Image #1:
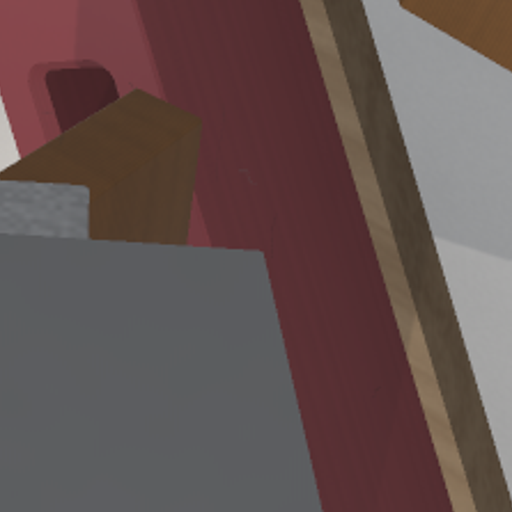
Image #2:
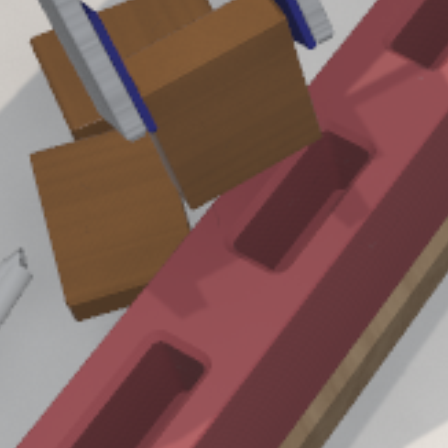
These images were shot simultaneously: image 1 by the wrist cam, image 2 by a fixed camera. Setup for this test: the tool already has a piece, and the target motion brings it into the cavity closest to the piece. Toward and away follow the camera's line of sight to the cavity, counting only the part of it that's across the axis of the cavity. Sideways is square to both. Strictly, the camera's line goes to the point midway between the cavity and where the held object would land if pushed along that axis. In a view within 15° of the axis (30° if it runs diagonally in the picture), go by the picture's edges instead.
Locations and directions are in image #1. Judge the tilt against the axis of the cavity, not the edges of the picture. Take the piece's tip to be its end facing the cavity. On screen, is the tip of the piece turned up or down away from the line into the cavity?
down
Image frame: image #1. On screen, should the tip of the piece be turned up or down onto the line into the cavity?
up
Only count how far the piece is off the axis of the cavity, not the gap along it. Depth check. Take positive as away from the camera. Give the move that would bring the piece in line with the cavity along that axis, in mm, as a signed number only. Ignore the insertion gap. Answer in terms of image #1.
+10
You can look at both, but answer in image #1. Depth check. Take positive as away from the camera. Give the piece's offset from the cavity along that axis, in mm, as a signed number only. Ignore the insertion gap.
-10
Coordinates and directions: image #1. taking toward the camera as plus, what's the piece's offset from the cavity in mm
+10 mm
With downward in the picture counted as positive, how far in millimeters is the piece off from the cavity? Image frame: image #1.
+5 mm
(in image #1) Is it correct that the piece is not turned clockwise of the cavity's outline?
No
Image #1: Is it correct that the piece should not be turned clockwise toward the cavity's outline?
Yes
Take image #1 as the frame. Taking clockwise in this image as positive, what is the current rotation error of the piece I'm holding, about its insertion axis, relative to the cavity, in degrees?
+25°
